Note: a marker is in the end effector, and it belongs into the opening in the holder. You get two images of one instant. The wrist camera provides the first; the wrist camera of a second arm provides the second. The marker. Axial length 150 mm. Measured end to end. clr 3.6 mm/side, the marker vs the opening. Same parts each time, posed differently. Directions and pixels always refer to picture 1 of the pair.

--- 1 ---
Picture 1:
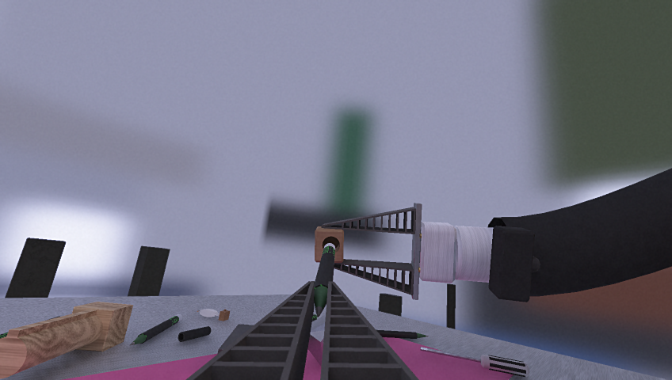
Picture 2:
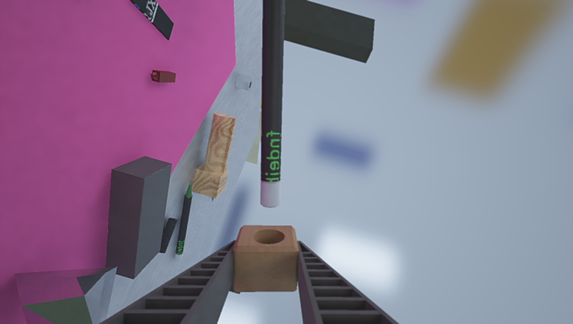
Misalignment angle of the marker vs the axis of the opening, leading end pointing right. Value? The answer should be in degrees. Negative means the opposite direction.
1
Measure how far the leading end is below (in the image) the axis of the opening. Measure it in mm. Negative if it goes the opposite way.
-0.3
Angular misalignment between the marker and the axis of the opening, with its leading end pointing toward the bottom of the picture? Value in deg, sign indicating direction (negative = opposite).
0
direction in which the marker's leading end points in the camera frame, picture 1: [0.01, 0.00, 1.00]
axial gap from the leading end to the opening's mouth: 18.7 mm

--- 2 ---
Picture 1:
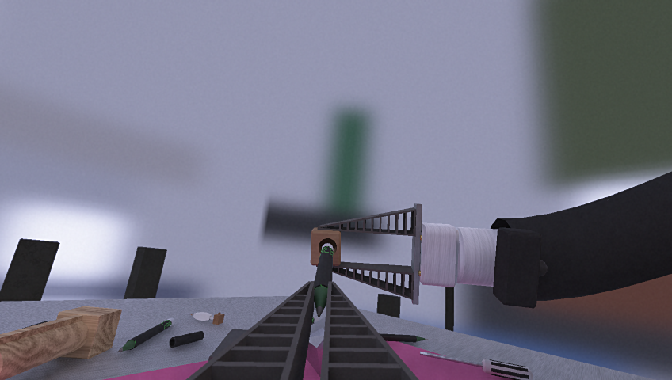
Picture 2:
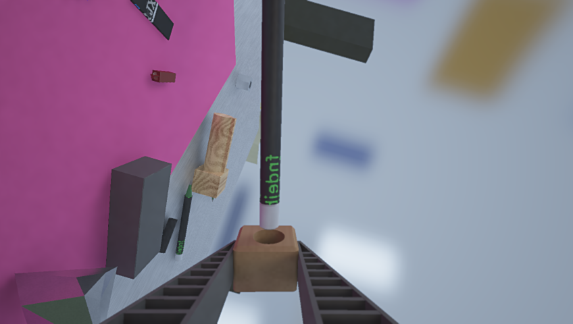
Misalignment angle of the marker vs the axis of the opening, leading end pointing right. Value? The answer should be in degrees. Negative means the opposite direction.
0
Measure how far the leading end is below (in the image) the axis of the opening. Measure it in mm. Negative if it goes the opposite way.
0.0
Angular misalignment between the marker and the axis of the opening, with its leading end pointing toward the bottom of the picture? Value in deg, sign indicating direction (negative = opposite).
0
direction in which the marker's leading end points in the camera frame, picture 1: [0.00, 0.00, 1.00]
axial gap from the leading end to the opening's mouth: 6.1 mm
